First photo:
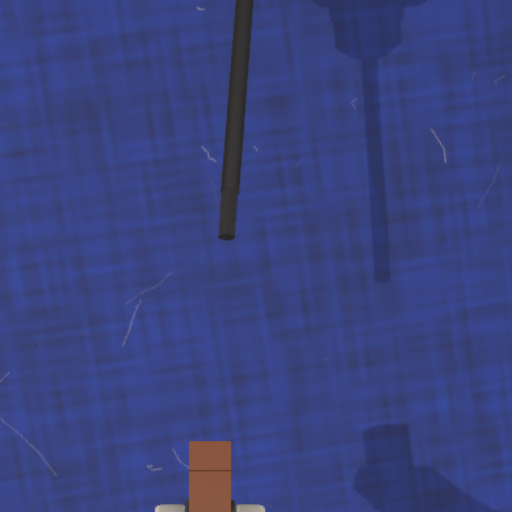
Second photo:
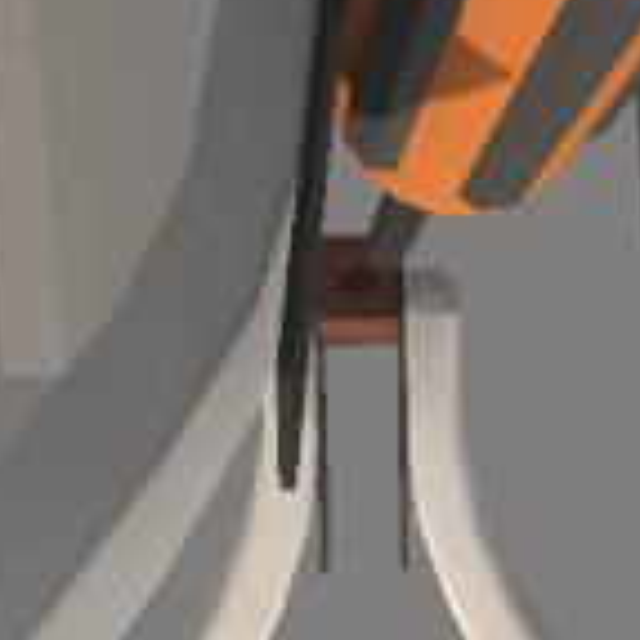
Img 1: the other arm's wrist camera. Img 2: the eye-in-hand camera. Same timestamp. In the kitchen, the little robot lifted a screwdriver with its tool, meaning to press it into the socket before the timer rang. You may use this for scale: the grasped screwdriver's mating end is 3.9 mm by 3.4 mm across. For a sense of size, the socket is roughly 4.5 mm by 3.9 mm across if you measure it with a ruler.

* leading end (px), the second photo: (385, 249)
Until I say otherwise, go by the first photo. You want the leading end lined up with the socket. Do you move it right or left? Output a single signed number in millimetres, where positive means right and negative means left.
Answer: -3.4
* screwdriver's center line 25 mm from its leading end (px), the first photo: (235, 126)
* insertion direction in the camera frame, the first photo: [0.00, 0.98, -0.18]
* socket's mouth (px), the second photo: (356, 276)
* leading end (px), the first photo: (226, 237)
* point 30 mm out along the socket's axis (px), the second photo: (349, 232)
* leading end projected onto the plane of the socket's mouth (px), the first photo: (227, 441)
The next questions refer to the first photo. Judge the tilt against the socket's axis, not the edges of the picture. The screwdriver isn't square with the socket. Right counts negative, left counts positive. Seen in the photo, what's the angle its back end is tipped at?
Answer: -4°
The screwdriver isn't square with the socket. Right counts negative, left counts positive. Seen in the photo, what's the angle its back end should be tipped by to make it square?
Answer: 4°
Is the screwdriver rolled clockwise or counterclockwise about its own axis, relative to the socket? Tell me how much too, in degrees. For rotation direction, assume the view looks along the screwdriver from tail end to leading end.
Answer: Can't tell exactly from this view: somewhere between 18° clockwise and 10° counterclockwise. I'd look again from closer, or from another side.
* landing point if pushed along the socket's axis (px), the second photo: (389, 309)
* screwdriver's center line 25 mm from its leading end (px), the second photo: (406, 202)
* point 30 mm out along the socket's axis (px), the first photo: (210, 300)
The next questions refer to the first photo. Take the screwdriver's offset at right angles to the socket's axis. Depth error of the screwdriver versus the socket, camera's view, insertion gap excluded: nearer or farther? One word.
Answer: nearer
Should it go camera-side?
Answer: No.
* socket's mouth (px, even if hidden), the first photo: (210, 444)
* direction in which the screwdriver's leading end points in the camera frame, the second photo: [-0.12, 0.32, 0.94]
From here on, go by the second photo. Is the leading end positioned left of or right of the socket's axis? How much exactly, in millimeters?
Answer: right, 3.5 mm
